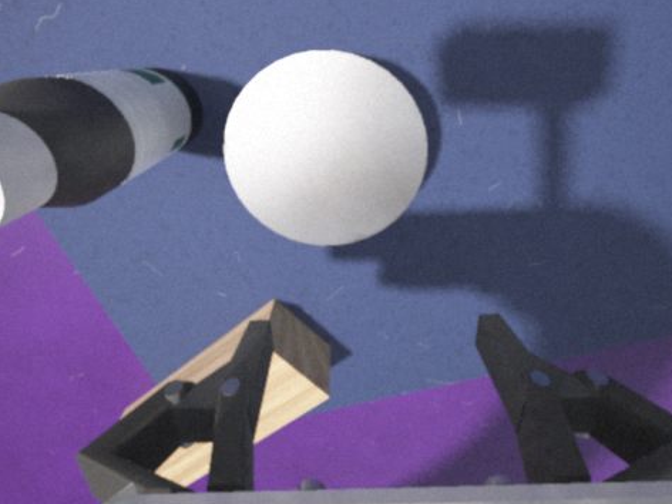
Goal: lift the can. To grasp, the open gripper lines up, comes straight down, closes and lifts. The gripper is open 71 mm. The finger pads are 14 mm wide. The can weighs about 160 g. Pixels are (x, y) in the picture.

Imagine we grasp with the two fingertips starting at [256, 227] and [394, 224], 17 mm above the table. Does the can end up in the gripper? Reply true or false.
false
